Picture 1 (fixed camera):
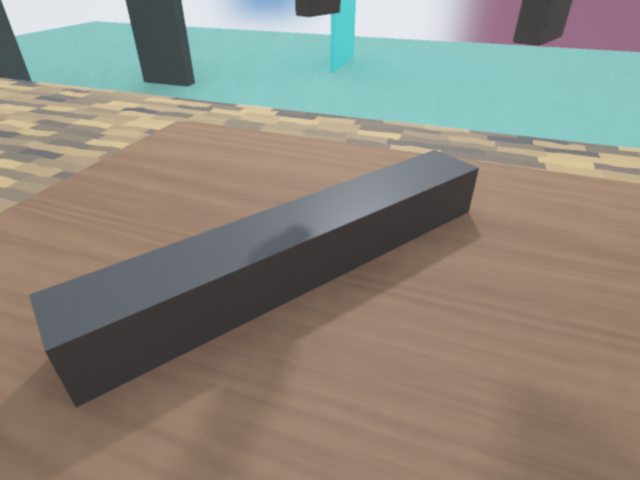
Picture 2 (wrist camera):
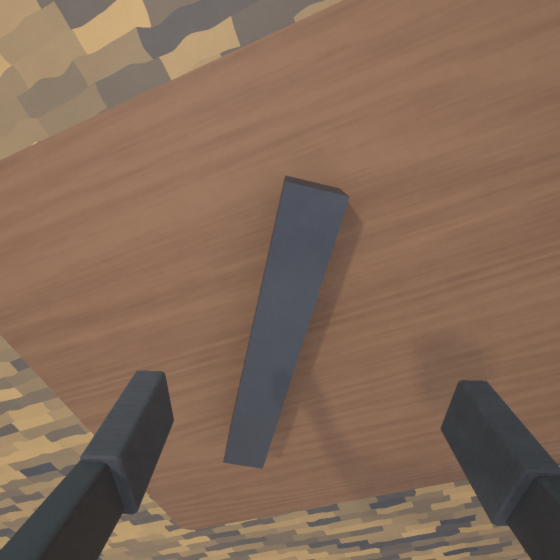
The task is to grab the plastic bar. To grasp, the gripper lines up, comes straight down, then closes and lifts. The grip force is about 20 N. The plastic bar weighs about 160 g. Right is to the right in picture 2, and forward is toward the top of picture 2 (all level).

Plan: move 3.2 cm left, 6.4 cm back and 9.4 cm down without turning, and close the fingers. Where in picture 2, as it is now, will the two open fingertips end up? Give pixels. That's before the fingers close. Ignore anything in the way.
(187, 358) and (312, 361)

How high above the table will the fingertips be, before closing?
0.7 cm

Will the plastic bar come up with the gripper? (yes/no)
yes

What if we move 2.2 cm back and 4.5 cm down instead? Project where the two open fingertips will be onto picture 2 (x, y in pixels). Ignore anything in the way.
(210, 357) and (390, 363)

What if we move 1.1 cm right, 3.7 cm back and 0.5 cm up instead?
(212, 483) and (460, 491)

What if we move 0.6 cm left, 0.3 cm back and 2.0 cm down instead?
(174, 360) and (402, 367)
